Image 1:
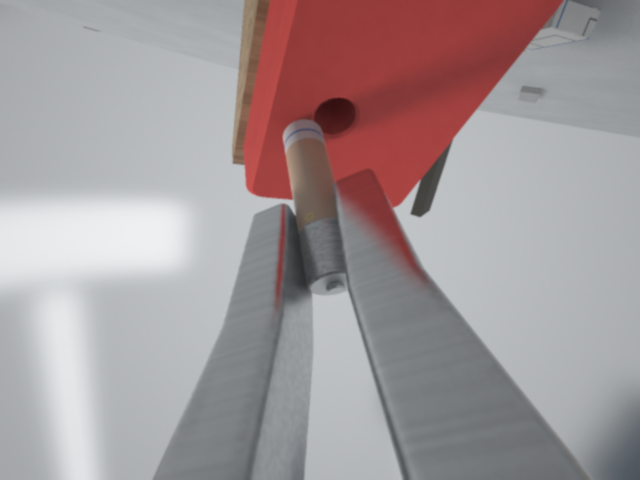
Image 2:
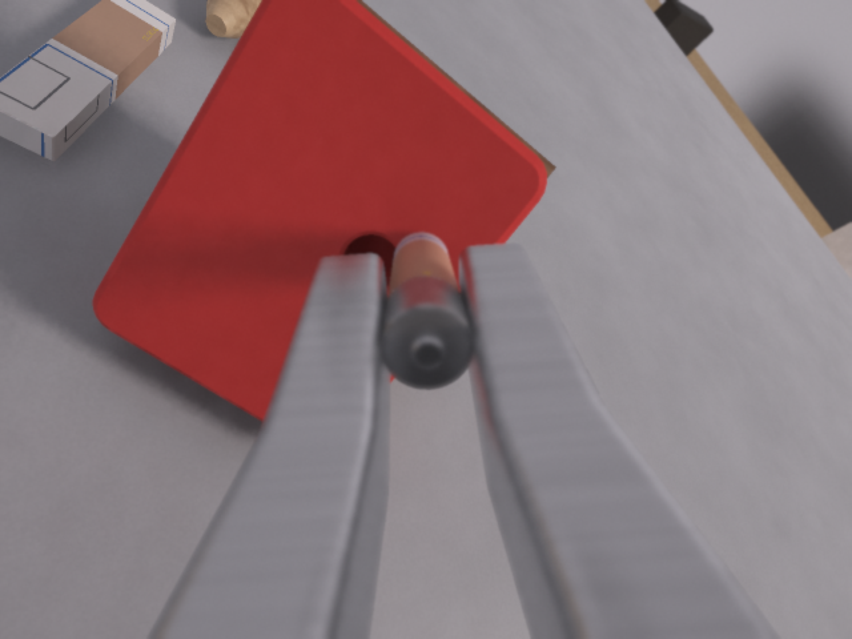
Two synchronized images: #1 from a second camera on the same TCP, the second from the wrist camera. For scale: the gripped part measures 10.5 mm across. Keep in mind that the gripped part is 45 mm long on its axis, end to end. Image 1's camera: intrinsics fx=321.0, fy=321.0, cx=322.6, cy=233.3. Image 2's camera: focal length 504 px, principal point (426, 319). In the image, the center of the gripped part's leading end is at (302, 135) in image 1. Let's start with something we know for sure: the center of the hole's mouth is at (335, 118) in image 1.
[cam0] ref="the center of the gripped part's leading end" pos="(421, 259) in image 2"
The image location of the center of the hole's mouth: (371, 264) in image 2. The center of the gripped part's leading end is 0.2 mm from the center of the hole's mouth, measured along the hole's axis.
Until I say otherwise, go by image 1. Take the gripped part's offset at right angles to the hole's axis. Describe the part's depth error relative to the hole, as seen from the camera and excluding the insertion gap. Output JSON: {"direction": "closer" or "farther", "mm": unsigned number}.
{"direction": "farther", "mm": 2.0}
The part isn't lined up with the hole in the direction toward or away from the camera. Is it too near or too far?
Too far
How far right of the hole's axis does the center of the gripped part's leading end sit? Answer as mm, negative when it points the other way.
-9.5
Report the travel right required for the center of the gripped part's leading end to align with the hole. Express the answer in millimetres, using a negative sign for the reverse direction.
9.5
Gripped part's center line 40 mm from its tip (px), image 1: (330, 266)
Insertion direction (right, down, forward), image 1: [-0.18, -0.82, 0.54]
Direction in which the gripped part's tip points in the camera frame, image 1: [-0.18, -0.82, 0.54]
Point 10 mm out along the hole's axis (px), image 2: (366, 277)
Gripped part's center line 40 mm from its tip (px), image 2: (426, 336)
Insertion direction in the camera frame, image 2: [-0.03, -0.34, 0.94]
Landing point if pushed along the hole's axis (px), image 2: (421, 258)
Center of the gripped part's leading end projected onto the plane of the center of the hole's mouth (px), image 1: (302, 134)
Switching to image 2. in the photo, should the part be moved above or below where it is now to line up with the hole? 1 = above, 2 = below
2
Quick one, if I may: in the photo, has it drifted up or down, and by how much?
Up, 1.0 mm
